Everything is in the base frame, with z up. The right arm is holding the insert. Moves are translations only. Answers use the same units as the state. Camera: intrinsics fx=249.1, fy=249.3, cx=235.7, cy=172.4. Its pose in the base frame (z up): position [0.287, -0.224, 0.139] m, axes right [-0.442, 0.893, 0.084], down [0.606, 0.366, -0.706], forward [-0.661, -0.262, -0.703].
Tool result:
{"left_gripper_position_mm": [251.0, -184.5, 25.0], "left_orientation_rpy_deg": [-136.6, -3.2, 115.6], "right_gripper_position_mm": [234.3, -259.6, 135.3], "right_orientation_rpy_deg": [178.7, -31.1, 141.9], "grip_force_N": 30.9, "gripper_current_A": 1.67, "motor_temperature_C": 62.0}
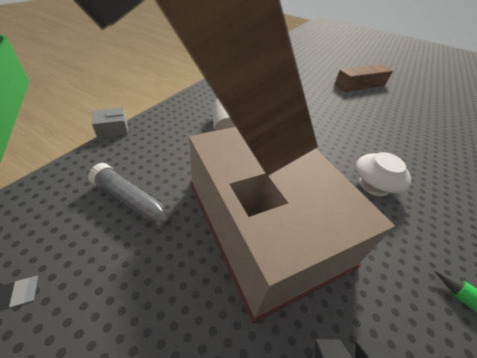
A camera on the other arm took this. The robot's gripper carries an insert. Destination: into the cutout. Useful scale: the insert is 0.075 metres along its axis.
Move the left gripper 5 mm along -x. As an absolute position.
[246.0, -184.5, 25.0]
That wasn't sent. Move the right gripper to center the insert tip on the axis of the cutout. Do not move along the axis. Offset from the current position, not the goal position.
[-2.5, -4.9, 0.0]
